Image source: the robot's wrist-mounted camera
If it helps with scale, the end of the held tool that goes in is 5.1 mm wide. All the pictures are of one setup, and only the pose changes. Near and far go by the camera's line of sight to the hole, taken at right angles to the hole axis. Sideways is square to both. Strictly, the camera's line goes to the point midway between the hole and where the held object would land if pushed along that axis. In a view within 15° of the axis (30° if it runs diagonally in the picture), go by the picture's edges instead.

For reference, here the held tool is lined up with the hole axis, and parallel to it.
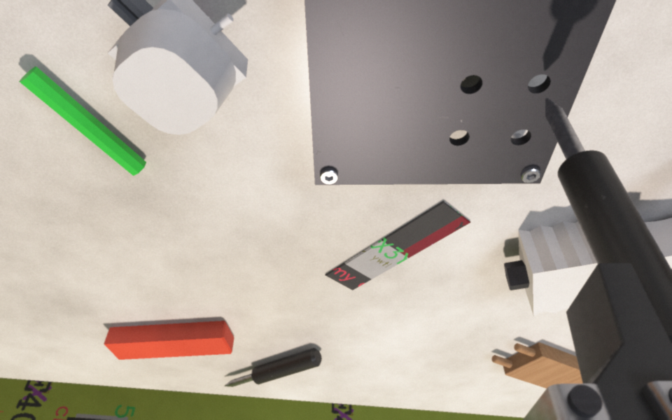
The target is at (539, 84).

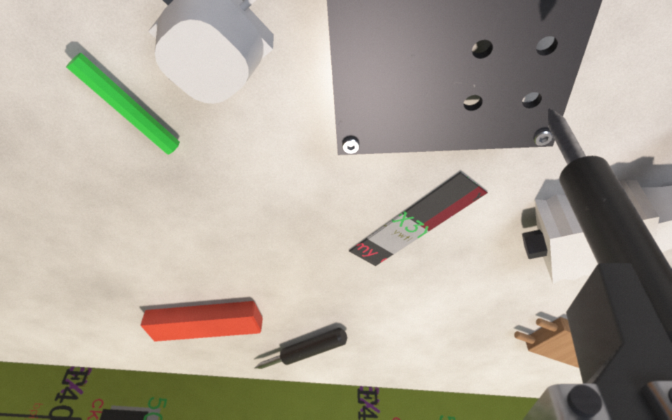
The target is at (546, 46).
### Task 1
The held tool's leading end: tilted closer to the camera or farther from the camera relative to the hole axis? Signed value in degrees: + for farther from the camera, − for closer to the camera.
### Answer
3
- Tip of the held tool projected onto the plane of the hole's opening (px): (527, 66)
